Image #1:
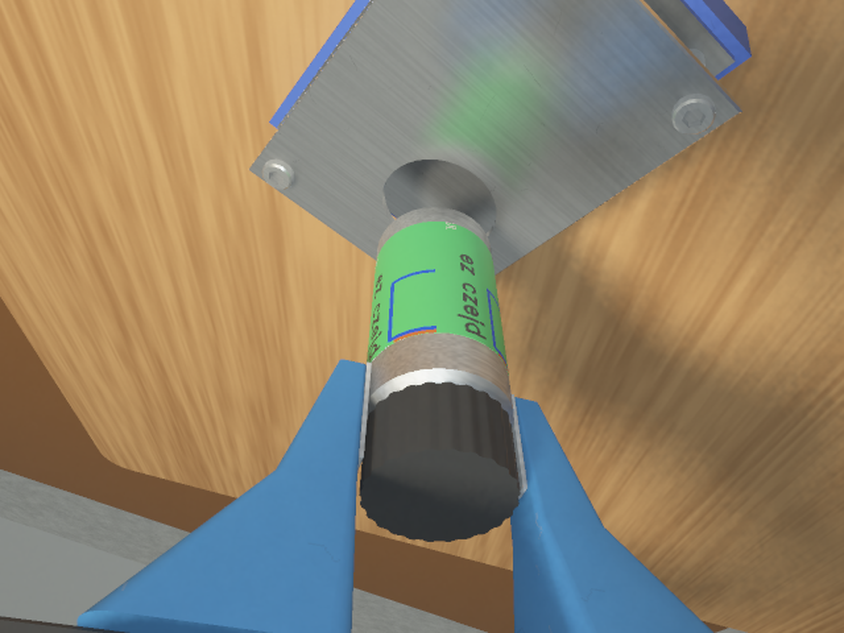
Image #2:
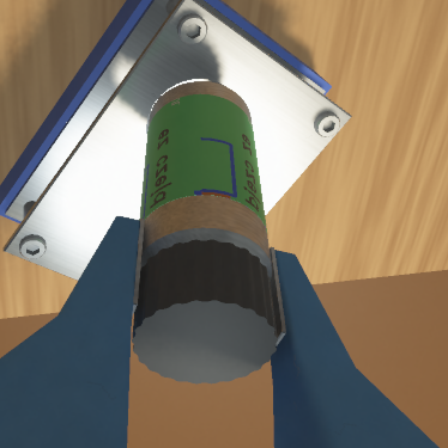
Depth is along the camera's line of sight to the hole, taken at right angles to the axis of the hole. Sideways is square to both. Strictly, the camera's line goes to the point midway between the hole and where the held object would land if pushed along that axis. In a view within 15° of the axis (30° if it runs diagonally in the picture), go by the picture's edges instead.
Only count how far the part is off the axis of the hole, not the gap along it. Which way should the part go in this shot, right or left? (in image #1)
It should go left.
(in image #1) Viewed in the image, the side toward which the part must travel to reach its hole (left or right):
Left
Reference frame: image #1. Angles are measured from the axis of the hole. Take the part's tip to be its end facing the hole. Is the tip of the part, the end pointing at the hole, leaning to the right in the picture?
No
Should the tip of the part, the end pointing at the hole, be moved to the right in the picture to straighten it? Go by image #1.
Yes
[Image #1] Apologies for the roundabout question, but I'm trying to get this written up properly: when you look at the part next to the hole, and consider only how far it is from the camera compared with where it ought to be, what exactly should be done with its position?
Move it closer to the camera
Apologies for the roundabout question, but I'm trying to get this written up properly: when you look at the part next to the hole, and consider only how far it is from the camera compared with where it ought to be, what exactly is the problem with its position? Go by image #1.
It's too far from the camera
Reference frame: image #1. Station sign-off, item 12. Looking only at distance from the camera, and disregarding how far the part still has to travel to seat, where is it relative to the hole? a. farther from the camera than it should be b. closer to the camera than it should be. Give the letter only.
a
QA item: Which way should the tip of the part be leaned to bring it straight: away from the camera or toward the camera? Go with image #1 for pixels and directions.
The tip should be leaned 12° toward the camera.
